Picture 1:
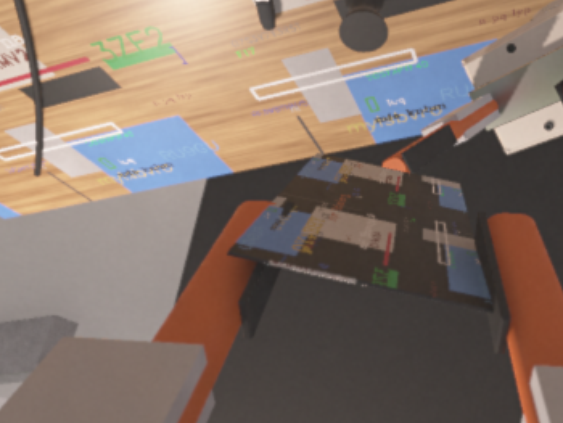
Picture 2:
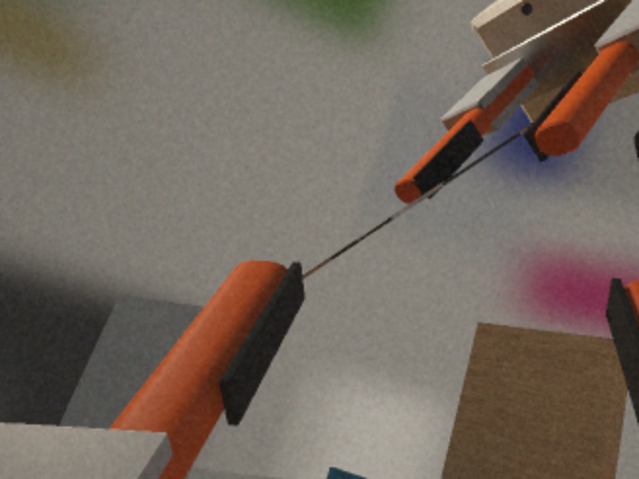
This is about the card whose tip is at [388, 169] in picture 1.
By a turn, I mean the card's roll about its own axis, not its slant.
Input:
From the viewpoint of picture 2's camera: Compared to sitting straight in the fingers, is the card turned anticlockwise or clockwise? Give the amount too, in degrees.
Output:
Anticlockwise, 10°

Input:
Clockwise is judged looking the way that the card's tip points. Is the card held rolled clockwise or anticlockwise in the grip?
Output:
Clockwise

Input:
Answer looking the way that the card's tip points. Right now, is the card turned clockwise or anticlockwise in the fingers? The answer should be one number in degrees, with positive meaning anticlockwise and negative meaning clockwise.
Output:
-10
